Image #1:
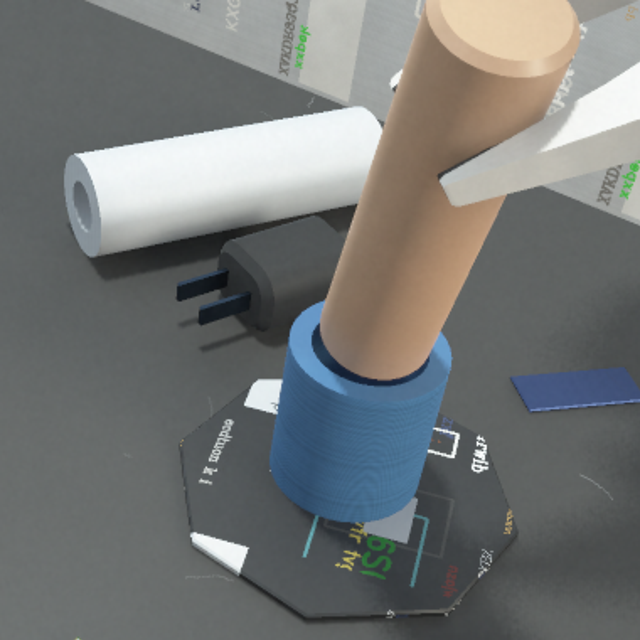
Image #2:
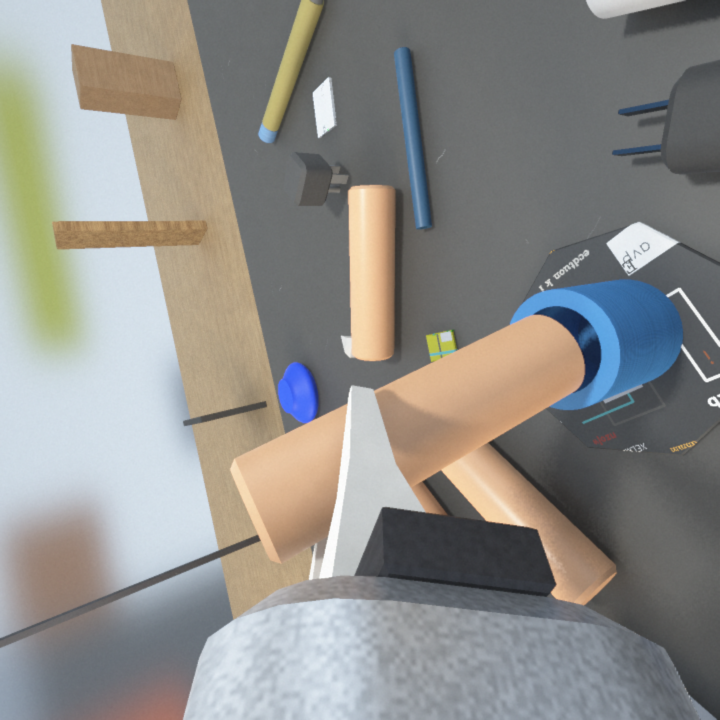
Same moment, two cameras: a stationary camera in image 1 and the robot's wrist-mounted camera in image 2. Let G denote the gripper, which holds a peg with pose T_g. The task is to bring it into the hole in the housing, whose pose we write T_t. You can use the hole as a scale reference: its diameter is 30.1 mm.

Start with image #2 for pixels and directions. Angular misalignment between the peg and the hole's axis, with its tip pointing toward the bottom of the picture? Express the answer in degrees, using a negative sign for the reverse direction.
-10
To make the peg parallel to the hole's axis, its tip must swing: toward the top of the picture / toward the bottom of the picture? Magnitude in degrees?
Down, 10°
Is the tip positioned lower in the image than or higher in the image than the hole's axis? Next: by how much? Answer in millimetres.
Lower, 0.3 mm
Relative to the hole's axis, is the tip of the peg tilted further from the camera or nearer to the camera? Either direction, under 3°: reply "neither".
Nearer
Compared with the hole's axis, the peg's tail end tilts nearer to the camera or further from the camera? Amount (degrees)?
Further, 14°
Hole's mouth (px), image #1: (370, 346)
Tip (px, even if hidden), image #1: (374, 334)
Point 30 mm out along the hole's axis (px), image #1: (391, 249)
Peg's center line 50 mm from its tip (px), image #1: (425, 208)
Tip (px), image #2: (551, 352)
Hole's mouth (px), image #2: (556, 350)
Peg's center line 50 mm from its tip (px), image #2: (429, 417)
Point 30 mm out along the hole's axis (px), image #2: (498, 366)
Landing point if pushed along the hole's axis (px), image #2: (557, 351)
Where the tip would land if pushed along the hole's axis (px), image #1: (371, 346)
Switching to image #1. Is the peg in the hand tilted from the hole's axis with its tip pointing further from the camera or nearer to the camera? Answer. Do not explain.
Further
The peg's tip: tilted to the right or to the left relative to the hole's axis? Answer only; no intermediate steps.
Left
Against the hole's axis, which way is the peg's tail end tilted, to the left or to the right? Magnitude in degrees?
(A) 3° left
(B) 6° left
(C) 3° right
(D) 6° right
D
